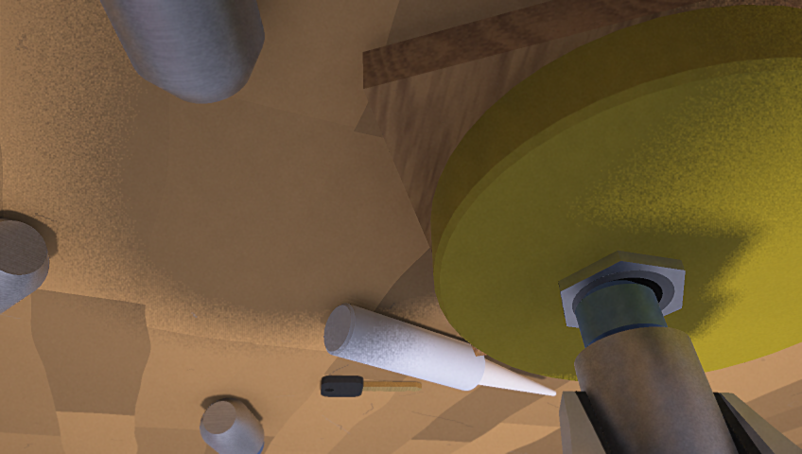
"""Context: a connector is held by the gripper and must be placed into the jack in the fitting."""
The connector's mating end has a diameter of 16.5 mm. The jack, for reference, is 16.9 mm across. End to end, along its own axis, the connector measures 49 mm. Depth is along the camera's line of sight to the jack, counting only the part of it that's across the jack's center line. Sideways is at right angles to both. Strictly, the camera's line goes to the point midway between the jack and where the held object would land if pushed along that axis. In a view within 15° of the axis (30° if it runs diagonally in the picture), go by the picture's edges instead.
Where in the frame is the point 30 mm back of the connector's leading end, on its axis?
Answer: (658, 435)
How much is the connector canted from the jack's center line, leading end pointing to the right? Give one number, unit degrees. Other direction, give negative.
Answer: -2
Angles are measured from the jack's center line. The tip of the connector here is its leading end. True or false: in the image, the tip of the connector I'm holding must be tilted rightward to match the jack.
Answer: True
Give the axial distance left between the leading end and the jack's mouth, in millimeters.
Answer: 1 mm
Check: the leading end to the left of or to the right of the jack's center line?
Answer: Left
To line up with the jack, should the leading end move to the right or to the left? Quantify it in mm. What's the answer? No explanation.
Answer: Right, 2 mm
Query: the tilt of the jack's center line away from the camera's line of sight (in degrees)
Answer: 58°
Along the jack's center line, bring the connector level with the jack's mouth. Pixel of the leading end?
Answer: (609, 289)
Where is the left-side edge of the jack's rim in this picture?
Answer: (583, 308)
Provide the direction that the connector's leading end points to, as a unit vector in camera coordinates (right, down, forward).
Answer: [-0.07, -0.78, 0.63]
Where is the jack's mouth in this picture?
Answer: (622, 300)
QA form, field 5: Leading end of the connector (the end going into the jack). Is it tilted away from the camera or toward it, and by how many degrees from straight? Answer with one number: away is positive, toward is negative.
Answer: -4°
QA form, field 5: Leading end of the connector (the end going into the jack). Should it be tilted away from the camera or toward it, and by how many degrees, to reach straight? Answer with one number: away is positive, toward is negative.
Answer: 4°
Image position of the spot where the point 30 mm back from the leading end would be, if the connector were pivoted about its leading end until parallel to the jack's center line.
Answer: (650, 433)
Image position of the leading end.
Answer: (611, 295)
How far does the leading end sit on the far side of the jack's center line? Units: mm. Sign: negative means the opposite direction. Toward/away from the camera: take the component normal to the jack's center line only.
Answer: -5
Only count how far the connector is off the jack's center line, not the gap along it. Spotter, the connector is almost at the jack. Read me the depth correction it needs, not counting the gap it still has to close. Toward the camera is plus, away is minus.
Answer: -5 mm
